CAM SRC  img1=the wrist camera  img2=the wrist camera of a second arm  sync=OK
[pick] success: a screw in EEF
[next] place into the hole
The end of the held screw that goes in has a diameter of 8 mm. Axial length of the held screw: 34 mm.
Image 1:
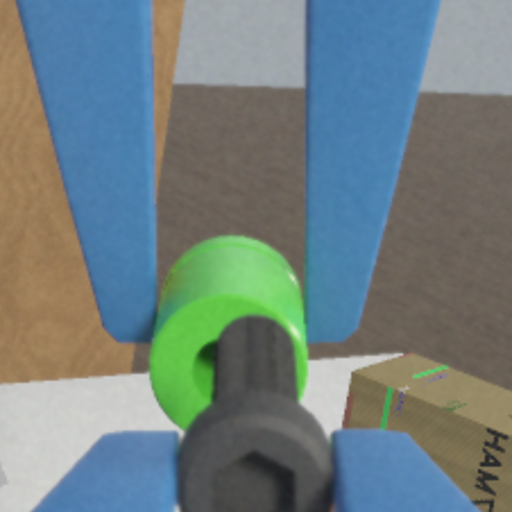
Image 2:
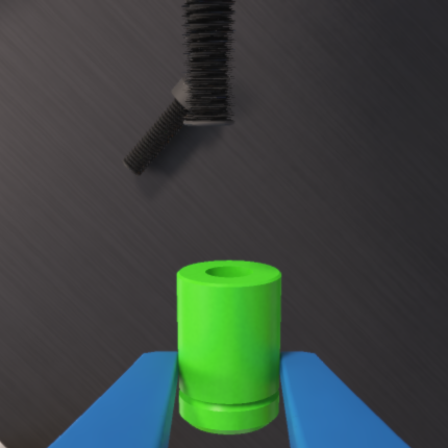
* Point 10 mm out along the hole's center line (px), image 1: [227, 402]
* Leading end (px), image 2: [209, 124]
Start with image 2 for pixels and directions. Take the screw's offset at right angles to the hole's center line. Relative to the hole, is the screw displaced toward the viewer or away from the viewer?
Toward the viewer
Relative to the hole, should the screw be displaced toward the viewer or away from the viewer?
Away from the viewer
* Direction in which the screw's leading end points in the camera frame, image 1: [0.01, -0.29, 0.96]
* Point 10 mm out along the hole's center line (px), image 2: [229, 213]
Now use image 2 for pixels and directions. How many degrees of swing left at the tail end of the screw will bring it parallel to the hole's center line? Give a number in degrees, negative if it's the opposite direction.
0.0
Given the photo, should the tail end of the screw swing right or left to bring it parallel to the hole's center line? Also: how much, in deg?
0.0°
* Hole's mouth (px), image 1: [228, 371]
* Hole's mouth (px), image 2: [229, 271]
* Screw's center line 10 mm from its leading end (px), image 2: [208, 53]
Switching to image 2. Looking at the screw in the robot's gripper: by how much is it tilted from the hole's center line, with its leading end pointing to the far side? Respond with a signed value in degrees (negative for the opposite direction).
0.0
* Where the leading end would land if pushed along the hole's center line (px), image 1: [254, 278]
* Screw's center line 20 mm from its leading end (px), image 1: [254, 426]
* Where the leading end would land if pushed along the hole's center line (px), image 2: [210, 287]
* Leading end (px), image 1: [254, 351]
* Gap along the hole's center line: 25.1 mm
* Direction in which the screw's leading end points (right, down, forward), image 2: [0.00, 0.96, 0.28]
